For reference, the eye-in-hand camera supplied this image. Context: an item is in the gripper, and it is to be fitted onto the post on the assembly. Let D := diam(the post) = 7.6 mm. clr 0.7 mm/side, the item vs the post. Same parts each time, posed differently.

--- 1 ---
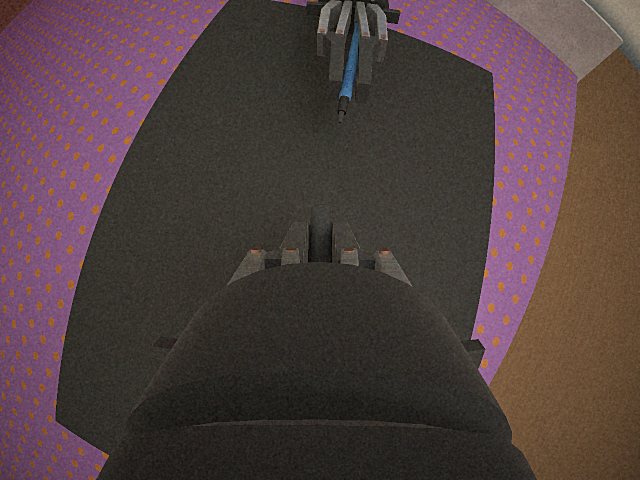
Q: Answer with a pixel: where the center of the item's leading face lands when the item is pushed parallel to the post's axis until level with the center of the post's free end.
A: (339, 119)

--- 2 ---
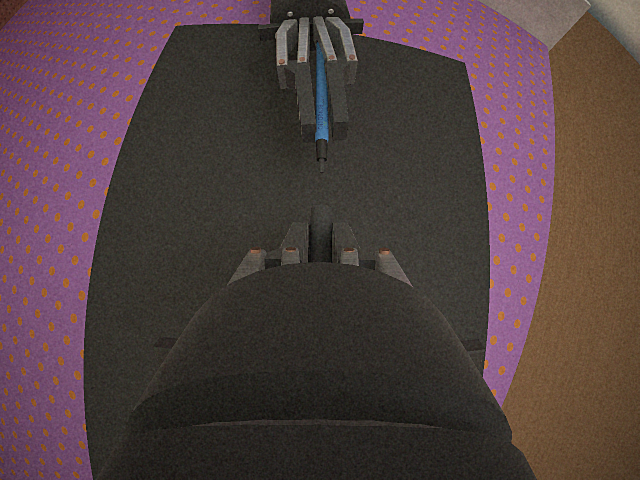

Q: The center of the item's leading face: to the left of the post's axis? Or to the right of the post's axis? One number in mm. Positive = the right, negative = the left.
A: 0.0

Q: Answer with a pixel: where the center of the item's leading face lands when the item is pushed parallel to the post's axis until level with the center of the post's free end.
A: (321, 172)

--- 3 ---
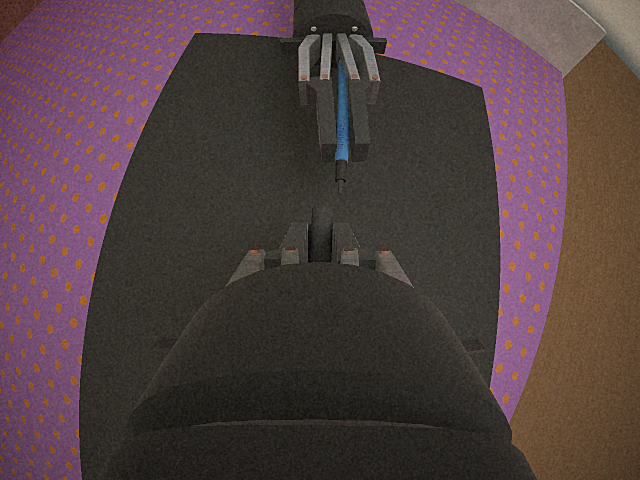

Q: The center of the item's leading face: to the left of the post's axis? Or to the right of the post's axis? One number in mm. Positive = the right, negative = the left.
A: -10.1

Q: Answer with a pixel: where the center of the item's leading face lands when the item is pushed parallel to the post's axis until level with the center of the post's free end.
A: (323, 192)

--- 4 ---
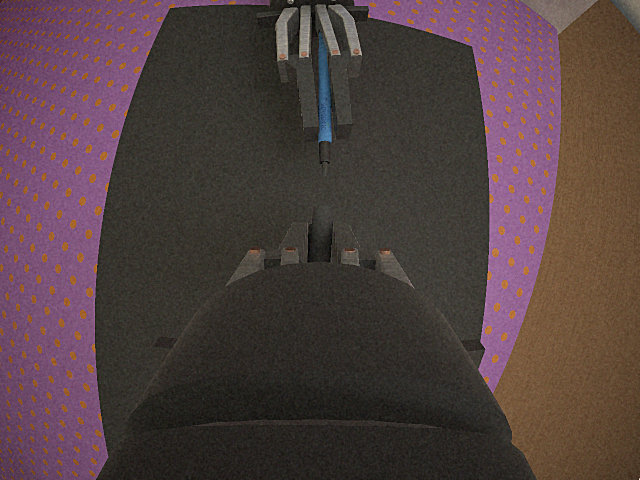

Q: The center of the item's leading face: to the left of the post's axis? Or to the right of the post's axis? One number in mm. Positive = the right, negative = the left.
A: -0.5

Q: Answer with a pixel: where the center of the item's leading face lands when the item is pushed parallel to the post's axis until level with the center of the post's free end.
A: (323, 175)

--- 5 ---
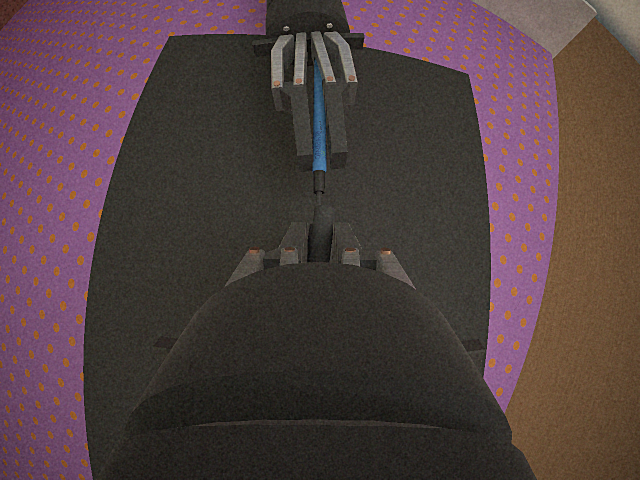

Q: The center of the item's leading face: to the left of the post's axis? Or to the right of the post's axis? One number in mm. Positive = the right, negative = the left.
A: 3.8

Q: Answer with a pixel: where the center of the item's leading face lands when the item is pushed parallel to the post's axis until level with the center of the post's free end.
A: (325, 207)

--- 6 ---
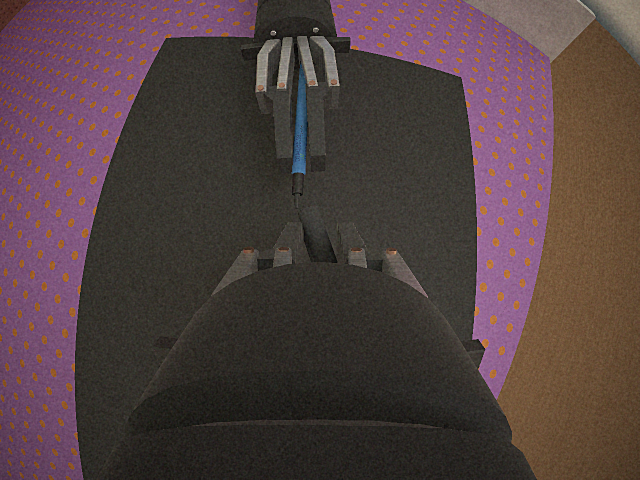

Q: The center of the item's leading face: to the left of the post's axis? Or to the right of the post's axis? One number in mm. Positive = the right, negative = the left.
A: 6.9

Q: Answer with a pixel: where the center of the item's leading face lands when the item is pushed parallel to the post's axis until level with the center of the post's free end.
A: (307, 206)

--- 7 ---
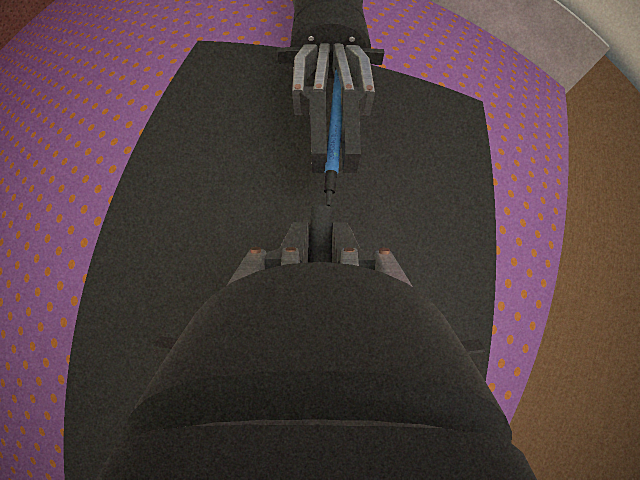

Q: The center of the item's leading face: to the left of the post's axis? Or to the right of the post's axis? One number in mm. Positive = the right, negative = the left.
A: -4.0

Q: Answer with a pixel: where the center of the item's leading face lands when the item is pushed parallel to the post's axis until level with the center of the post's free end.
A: (321, 204)
